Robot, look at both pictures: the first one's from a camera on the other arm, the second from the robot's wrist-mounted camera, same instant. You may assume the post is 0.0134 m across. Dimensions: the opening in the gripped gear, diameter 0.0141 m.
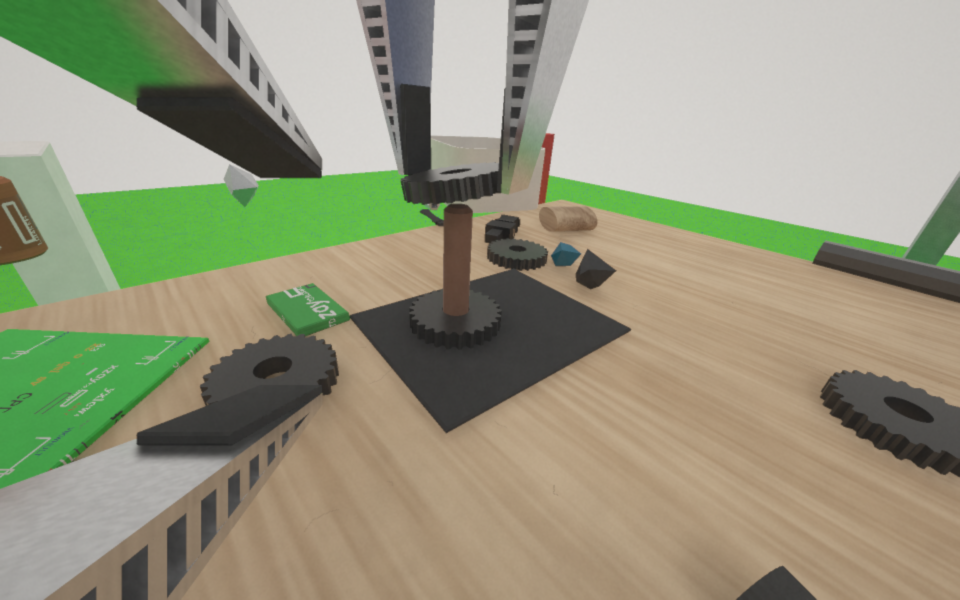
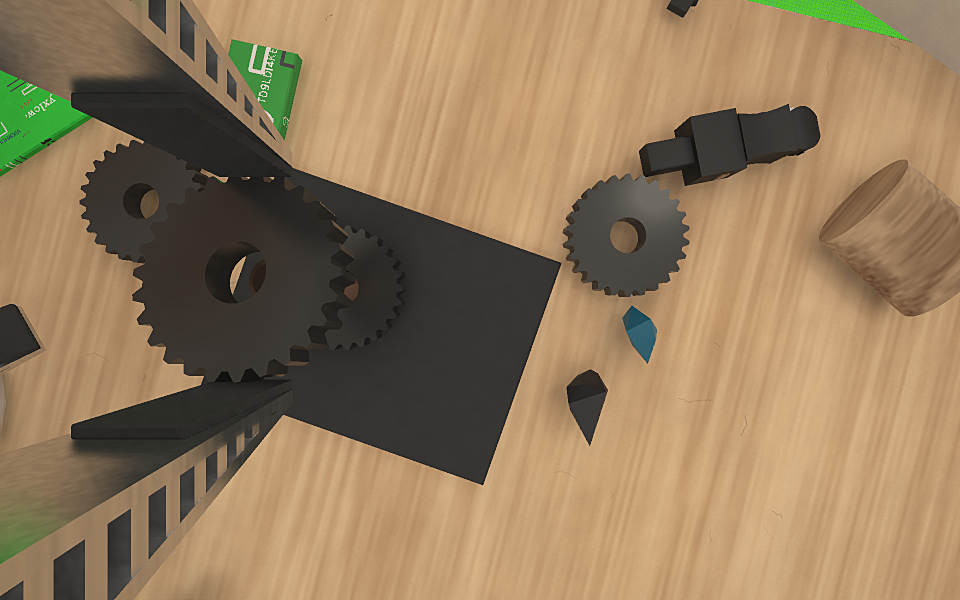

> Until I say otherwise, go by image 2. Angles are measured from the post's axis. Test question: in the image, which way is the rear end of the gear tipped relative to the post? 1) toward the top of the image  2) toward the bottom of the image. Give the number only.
1
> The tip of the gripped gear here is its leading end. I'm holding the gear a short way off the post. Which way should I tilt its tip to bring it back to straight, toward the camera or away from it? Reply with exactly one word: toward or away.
away
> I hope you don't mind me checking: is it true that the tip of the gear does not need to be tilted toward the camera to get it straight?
Yes
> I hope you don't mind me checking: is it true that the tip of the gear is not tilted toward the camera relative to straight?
No
